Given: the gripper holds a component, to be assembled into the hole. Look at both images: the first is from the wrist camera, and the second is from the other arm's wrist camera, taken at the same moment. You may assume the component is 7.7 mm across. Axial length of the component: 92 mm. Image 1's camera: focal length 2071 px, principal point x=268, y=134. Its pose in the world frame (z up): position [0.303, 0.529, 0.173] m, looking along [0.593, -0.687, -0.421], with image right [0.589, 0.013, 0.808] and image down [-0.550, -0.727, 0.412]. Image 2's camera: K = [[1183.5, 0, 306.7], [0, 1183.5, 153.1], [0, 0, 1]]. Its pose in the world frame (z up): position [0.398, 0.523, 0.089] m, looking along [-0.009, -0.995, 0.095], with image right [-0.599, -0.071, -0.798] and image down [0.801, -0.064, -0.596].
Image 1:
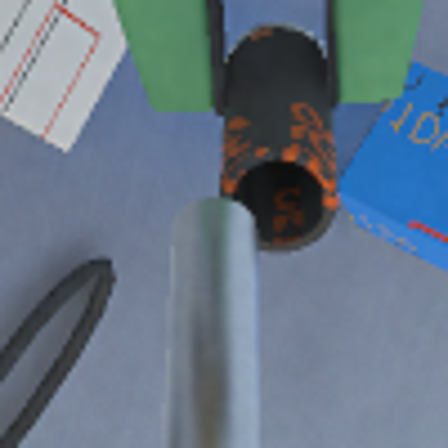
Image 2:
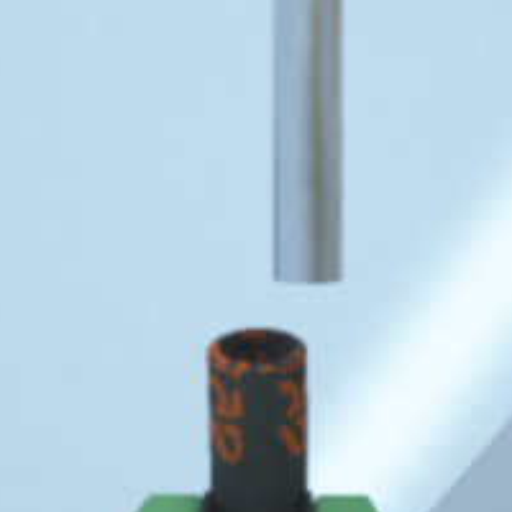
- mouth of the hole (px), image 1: x=278, y=202
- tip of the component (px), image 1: x=214, y=230
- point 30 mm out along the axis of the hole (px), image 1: x=280, y=363
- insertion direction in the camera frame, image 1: [0.00, -0.41, 0.91]
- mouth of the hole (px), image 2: x=257, y=346
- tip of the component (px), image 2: x=308, y=279
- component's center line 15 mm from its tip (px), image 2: x=308, y=141
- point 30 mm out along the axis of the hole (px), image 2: x=252, y=85
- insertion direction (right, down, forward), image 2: [0.00, 0.96, 0.26]
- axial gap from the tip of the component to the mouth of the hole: 8.8 mm
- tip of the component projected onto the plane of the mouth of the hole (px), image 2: x=308, y=353
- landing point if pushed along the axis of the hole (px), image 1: x=216, y=188
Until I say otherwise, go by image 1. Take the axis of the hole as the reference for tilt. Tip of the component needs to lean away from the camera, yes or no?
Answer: Yes
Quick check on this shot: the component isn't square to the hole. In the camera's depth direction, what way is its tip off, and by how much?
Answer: Toward the camera, 13°
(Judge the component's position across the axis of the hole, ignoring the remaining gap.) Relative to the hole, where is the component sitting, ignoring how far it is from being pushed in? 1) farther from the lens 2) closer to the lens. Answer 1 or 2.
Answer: 2
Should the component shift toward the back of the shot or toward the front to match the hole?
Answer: Toward the back
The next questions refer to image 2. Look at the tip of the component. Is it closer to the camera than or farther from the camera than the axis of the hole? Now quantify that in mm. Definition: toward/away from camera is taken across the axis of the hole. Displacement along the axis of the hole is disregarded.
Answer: 2.0 mm closer
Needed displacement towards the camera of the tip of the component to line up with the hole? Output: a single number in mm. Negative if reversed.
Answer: -2.0
